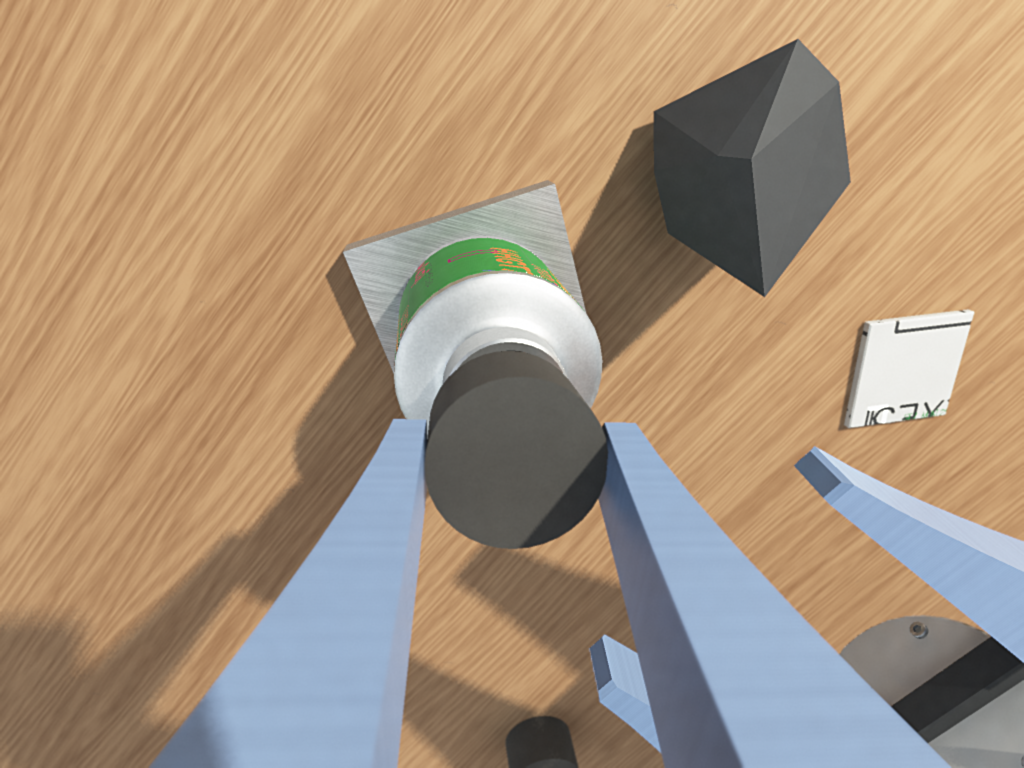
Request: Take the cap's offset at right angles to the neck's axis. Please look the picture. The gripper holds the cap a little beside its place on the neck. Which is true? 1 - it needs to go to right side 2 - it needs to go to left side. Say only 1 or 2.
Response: 1
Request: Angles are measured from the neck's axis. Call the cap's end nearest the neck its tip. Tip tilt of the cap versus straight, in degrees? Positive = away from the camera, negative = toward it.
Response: +10°
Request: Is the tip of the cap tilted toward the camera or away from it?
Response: away
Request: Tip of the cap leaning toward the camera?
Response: No
